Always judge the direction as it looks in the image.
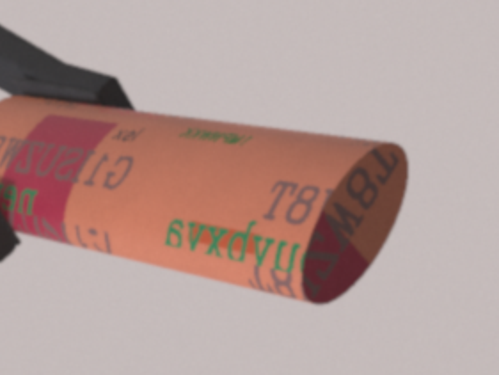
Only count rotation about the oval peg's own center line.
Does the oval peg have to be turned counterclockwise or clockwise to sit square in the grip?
clockwise
